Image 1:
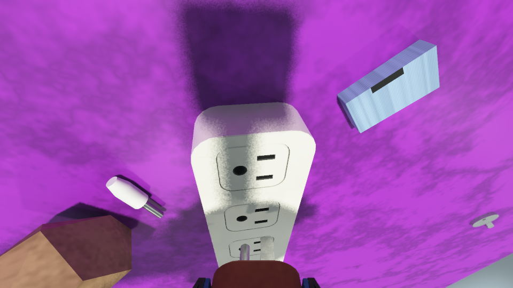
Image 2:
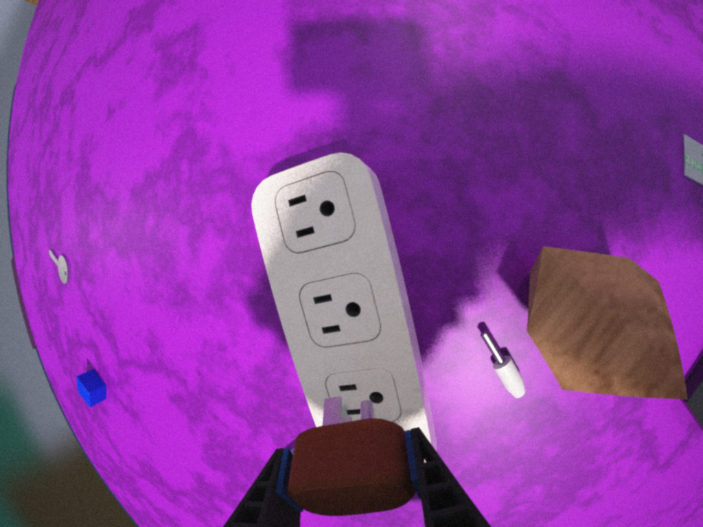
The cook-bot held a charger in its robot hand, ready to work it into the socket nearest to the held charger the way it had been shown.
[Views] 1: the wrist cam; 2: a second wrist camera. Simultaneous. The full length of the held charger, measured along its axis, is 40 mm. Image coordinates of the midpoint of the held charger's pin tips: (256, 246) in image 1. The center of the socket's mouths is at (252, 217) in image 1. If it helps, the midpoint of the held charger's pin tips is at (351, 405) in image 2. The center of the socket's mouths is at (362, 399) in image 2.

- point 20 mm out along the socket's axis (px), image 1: (258, 255)
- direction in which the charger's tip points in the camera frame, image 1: [0.00, -0.39, 0.92]
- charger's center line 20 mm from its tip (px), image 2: (351, 449)
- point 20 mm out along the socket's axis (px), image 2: (351, 426)
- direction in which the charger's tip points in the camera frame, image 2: [0.00, -0.39, 0.92]
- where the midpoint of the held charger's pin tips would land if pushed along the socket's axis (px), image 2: (359, 388)
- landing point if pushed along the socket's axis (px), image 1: (252, 222)
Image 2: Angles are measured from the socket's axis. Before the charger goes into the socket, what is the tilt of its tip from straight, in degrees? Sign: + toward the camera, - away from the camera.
+10°
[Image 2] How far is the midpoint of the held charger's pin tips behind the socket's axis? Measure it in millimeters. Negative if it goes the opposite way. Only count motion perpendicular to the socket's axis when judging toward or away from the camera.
-4
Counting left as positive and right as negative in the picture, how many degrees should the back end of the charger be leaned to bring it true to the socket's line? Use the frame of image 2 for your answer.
18°
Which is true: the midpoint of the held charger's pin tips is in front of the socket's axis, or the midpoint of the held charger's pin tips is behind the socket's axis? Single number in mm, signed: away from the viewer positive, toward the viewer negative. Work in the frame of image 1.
5
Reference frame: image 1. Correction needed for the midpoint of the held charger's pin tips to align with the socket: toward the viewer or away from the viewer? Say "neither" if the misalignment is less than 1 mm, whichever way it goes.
toward
